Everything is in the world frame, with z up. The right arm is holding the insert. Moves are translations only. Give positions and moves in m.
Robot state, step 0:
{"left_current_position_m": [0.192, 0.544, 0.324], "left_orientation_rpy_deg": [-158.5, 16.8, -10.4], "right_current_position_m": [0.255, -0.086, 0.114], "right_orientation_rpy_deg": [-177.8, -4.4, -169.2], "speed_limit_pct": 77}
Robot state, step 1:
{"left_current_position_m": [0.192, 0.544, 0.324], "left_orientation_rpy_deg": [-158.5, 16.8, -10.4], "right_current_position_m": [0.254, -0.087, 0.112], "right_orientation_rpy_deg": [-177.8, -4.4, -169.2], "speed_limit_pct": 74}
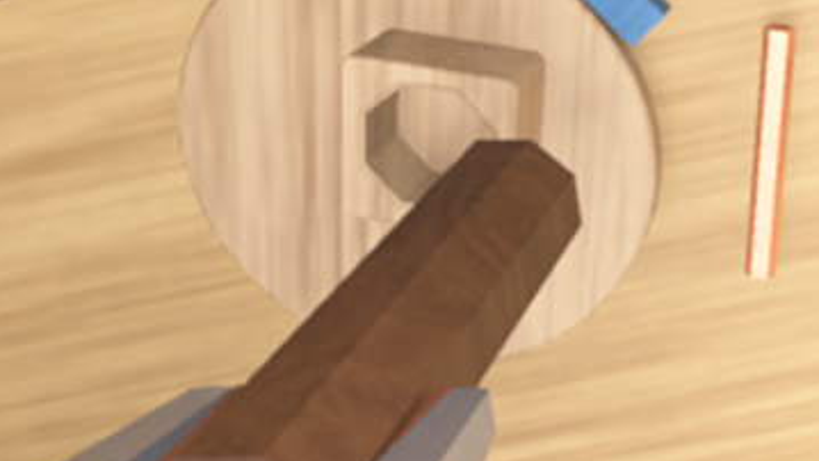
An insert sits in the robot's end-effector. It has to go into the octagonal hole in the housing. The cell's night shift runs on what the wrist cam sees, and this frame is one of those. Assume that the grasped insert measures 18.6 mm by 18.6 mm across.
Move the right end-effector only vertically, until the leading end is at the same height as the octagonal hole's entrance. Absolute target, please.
[0.254, -0.087, 0.085]
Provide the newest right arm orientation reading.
[-177.8, -4.4, -169.2]
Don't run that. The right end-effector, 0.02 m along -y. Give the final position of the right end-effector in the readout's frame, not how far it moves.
[0.254, -0.107, 0.112]
